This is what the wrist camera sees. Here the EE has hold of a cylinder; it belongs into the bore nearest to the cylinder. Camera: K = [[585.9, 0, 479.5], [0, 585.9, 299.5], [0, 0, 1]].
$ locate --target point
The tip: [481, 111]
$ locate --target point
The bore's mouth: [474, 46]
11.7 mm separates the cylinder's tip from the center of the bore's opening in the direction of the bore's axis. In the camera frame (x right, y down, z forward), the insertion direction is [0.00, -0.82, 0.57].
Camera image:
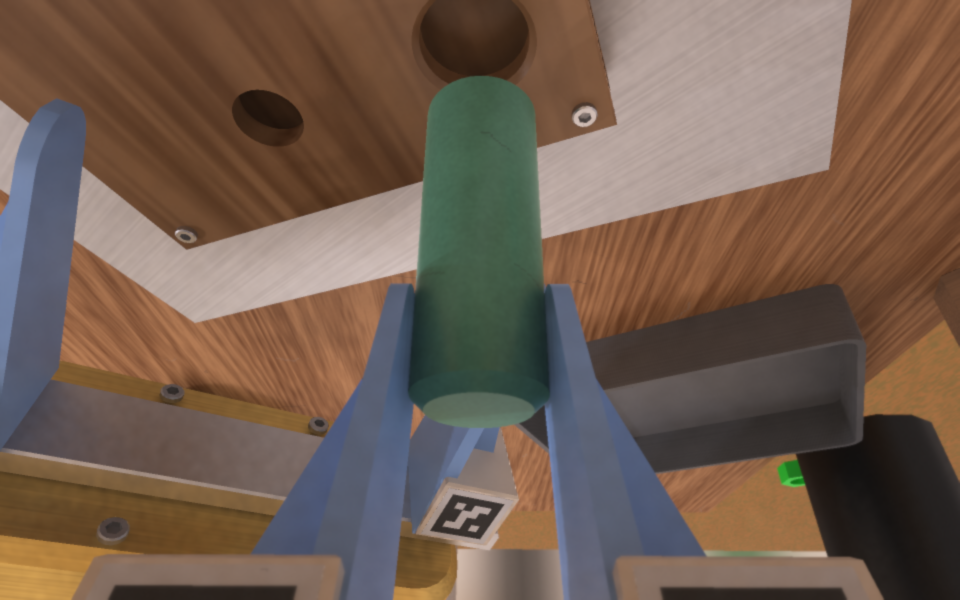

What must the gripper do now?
Tilt the cylinder's back end 6 deg toward the camera, pivoting on its tip. Move the cylinder 1 mm left and 5 mm toward the camera. Then push it straight in.
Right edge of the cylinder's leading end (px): [522, 111]
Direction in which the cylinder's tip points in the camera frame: [0.01, -0.87, 0.49]
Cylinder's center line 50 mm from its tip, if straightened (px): [480, 373]
